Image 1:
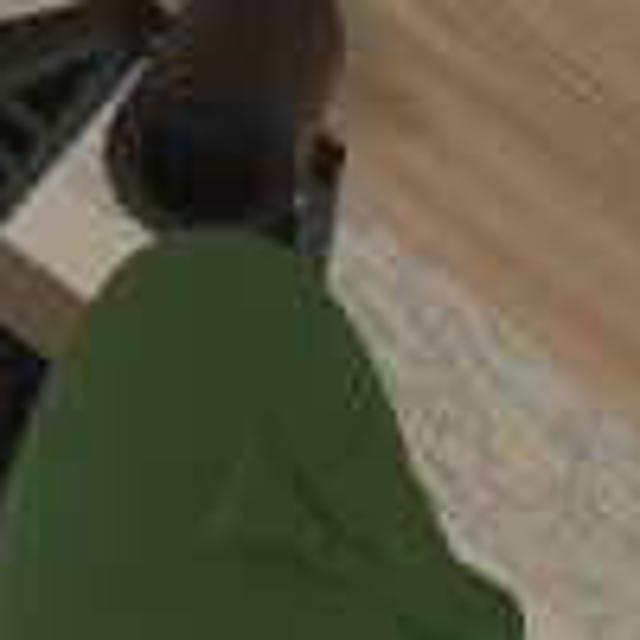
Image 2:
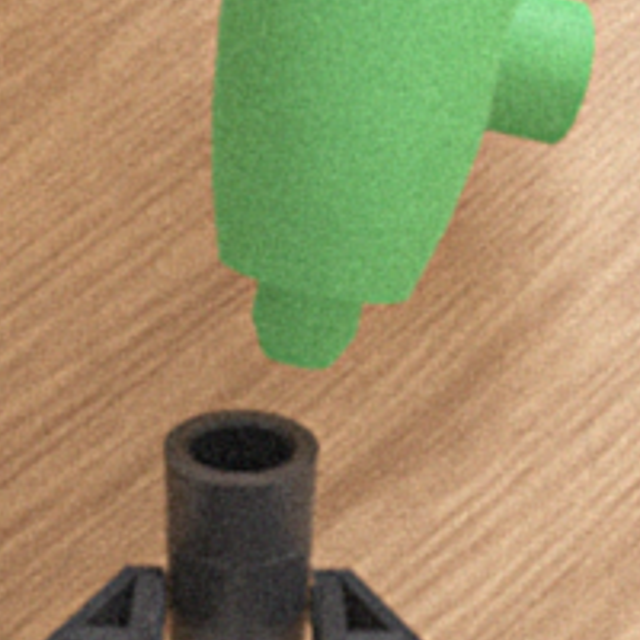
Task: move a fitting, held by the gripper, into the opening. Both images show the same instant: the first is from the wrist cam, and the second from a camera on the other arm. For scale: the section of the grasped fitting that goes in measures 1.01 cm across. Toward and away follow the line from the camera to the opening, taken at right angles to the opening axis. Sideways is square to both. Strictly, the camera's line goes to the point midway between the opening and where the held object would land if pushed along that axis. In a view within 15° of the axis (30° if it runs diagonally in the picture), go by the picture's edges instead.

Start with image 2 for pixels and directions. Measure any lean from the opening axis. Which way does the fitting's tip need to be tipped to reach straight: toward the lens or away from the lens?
Away from the lens, by 8°.

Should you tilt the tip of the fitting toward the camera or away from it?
away

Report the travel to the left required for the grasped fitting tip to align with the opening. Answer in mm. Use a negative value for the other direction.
5.1

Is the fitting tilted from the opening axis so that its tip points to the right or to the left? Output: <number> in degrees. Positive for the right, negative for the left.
-10

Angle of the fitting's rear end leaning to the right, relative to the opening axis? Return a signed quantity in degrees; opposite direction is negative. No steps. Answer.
10
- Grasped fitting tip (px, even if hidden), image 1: (215, 278)
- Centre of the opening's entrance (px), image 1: (198, 166)
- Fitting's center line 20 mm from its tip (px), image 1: (213, 438)
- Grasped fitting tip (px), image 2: (296, 357)
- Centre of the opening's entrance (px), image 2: (241, 444)
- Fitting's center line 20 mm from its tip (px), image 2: (340, 147)
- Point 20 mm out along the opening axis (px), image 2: (244, 252)
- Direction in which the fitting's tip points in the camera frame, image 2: [-0.19, 0.96, 0.19]
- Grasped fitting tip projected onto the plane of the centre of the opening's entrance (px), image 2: (292, 449)
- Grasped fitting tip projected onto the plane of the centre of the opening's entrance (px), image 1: (243, 211)
